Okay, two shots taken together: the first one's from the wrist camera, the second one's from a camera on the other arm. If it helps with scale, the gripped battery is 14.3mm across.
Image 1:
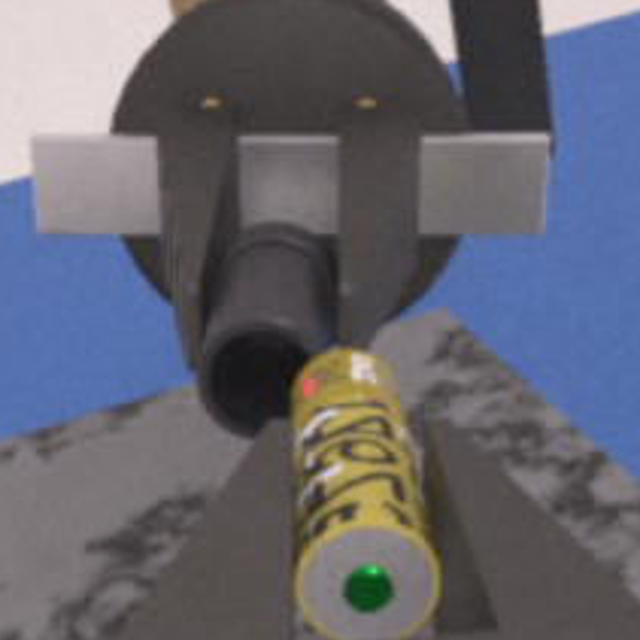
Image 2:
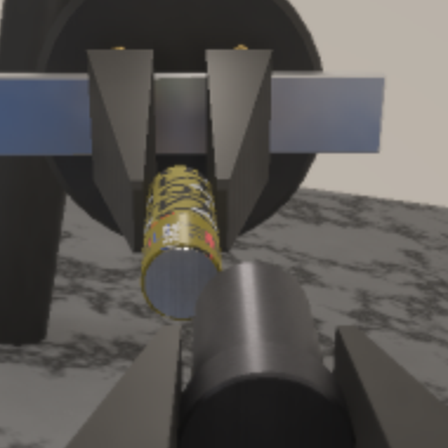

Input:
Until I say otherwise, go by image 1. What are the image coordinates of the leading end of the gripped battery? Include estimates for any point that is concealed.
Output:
(345, 399)

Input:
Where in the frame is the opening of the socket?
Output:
(262, 381)

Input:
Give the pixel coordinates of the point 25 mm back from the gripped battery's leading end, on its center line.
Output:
(355, 478)

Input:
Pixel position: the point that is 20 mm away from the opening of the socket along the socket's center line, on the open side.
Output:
(254, 441)

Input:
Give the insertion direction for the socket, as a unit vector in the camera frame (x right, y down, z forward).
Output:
[0.02, -0.43, 0.90]

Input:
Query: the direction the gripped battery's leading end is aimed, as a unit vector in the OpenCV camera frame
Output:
[-0.01, -0.40, 0.92]

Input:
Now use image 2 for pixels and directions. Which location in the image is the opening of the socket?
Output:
(252, 317)

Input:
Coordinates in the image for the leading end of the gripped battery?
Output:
(182, 283)

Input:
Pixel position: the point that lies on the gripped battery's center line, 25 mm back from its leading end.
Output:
(181, 236)

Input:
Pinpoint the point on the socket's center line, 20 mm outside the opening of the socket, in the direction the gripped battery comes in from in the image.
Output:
(248, 276)

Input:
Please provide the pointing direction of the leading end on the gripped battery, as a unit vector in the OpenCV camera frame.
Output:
[0.04, 0.45, -0.89]

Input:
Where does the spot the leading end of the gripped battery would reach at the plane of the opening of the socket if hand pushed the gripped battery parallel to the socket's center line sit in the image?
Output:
(180, 306)

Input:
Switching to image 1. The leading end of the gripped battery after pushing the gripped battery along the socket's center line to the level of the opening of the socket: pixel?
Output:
(345, 369)

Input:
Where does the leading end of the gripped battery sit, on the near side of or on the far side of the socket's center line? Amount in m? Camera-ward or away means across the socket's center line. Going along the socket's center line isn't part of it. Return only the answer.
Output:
0.003 m to the near side

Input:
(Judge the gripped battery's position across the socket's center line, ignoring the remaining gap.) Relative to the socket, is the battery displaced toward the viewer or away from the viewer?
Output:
Toward the viewer

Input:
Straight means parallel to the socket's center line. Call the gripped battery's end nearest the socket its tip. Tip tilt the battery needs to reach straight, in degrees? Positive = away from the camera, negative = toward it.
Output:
-2°

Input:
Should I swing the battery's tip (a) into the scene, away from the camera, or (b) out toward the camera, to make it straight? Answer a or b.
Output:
b

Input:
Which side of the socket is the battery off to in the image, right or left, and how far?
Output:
Right, 12 mm

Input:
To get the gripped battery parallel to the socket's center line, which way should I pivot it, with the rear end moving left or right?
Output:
Left

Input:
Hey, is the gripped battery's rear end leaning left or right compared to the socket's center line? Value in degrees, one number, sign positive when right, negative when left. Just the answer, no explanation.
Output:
2

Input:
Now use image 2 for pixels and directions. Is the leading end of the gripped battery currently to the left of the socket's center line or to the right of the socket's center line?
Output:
Left

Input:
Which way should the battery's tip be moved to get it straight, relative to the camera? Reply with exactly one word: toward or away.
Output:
toward
